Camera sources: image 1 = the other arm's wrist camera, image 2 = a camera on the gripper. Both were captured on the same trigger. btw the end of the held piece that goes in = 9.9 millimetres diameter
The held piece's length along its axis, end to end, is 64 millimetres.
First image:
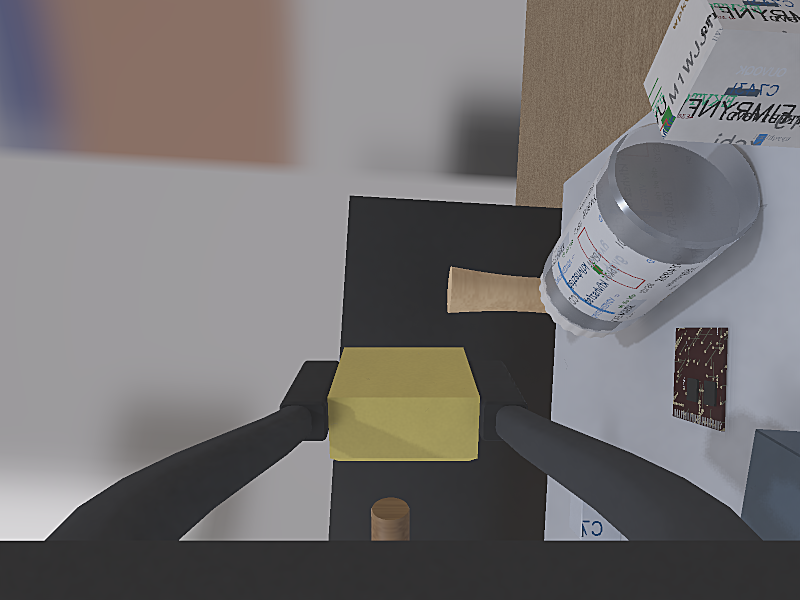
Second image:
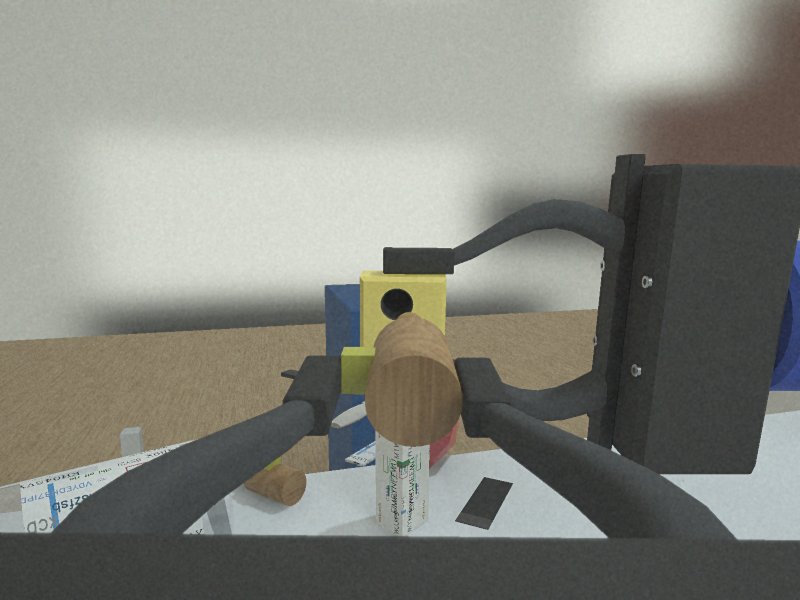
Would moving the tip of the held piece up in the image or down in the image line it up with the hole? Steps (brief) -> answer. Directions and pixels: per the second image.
Tip at [409, 325], hole at [396, 304]
Gap along the axis ≈ 21.2 mm
Pushed straight in, it lands at [408, 311]
Its miss has a component of 6.7 px down in the image
Scale that way ≈ 2.57 px/mm
Offset = 6.7 / 2.57 = 2.6 mm
Final answer: Up
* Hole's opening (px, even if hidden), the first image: [380, 425]
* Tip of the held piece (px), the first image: [390, 508]
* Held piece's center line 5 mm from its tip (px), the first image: [390, 525]
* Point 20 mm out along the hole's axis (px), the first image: [381, 494]
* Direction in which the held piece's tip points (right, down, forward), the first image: [0.00, -0.97, -0.25]
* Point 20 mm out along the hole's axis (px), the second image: [396, 317]
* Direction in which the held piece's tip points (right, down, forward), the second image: [-0.01, -0.23, 0.97]
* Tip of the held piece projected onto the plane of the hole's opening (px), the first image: [389, 433]
